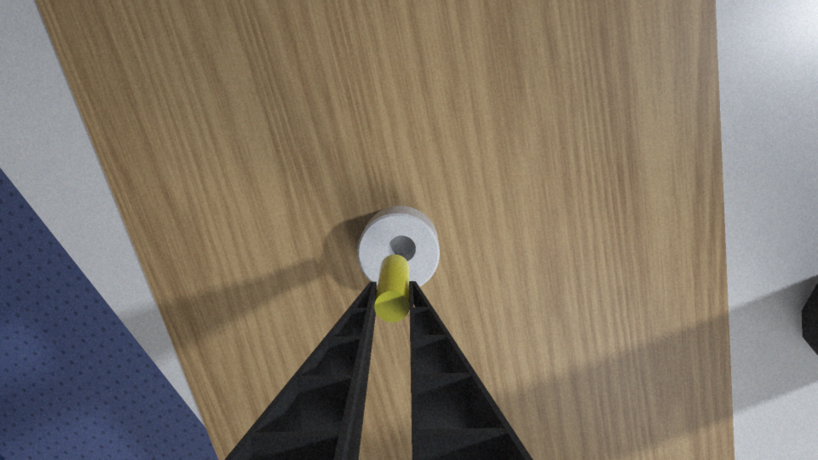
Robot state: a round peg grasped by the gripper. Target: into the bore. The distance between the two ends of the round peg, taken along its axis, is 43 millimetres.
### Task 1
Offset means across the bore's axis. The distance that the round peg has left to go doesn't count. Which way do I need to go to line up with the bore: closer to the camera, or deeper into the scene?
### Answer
Closer to the camera.
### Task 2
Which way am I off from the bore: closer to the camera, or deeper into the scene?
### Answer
Deeper into the scene.
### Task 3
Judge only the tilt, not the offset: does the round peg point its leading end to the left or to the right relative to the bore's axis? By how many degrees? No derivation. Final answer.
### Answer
Left, 3°
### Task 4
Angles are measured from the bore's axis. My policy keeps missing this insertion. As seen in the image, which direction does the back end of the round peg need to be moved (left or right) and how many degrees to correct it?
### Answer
Left, 3 degrees
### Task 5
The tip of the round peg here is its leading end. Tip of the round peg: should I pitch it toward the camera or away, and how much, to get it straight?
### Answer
Away, 3°
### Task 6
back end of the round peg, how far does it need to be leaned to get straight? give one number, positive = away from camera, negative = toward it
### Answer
-3°
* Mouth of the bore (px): (401, 249)
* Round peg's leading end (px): (394, 267)
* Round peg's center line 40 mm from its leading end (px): (392, 303)
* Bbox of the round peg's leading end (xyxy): [380, 254, 408, 280]
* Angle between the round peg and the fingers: 0°
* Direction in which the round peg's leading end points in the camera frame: [-0.01, -0.31, 0.95]
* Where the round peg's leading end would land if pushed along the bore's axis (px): (397, 253)
